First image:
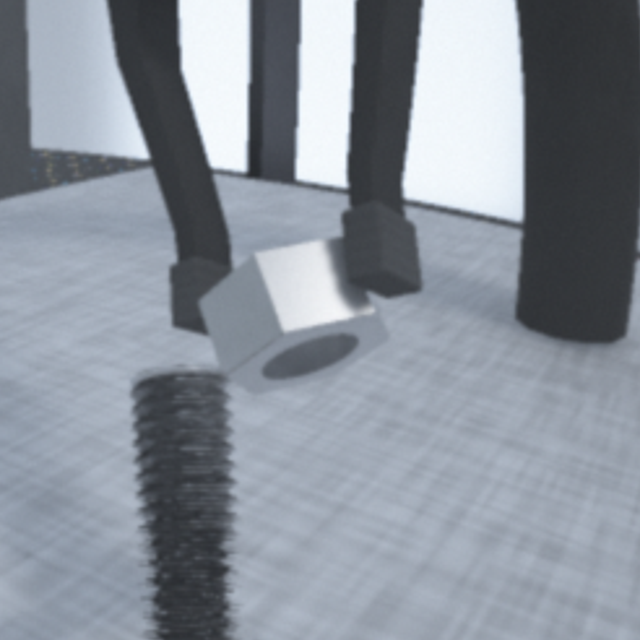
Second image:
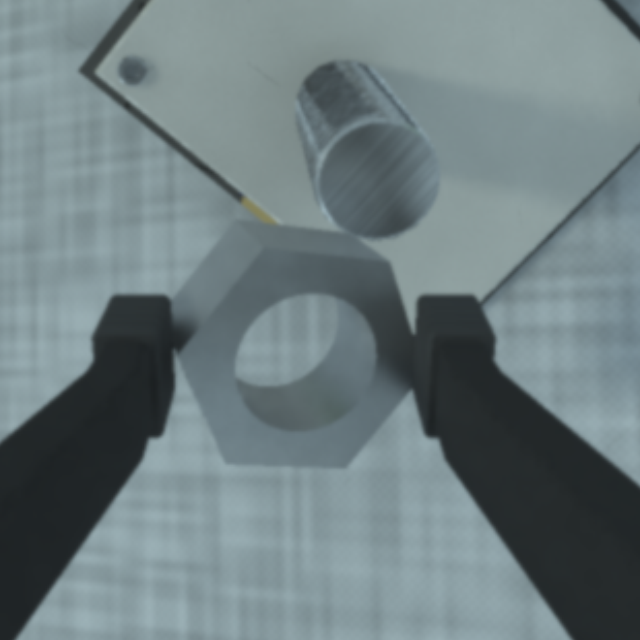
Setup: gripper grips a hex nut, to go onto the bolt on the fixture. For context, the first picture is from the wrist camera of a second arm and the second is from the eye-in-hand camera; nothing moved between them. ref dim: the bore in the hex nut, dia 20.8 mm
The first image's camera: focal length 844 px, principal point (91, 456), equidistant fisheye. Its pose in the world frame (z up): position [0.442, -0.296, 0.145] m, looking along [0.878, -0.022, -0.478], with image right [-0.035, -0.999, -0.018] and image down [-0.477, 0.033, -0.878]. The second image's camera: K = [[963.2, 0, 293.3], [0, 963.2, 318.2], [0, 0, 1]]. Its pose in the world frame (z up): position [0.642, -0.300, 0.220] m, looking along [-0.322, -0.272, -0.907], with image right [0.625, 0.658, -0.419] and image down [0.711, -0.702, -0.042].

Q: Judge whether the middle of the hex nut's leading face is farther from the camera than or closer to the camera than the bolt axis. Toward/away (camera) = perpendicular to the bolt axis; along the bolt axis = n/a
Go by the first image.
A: Farther
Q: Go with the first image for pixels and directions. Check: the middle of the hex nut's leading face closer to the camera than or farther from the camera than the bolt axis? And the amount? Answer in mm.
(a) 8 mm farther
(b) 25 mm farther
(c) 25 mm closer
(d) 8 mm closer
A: a
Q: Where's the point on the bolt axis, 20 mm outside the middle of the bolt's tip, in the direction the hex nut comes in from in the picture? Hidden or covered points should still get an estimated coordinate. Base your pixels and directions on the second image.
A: (398, 222)
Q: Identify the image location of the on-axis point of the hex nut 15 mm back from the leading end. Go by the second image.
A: (302, 359)
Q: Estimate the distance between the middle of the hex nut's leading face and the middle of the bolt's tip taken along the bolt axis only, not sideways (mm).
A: 4 mm
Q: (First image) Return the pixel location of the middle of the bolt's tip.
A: (179, 376)
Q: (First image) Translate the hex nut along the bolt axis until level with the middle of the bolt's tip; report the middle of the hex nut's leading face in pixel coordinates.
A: (312, 377)
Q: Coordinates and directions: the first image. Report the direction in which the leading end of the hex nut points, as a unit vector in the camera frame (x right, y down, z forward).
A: [0.24, 0.93, -0.27]
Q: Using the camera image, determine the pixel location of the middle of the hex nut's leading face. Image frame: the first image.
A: (310, 357)
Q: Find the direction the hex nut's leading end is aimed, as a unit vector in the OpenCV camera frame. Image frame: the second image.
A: [-0.28, -0.32, 0.91]
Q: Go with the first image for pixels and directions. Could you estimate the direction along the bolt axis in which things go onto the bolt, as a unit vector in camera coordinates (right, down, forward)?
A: [0.04, 0.99, -0.16]
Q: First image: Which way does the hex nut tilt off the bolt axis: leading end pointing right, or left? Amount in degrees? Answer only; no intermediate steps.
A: Right, 13 degrees
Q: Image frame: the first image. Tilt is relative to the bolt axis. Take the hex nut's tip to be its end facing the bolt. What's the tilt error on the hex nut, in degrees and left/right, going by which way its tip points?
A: 13° right
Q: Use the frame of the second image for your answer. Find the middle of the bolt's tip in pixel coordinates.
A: (378, 181)
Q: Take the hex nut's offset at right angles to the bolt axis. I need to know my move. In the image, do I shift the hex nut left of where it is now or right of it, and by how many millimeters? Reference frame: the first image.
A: Left of it, 26 mm
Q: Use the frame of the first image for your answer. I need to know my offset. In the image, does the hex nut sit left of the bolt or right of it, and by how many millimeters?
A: Right of it, 26 mm
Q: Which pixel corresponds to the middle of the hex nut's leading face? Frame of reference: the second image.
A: (275, 325)
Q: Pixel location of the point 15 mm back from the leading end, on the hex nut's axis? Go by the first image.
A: (286, 292)
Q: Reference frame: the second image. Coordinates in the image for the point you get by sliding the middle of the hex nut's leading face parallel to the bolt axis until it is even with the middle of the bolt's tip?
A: (274, 314)
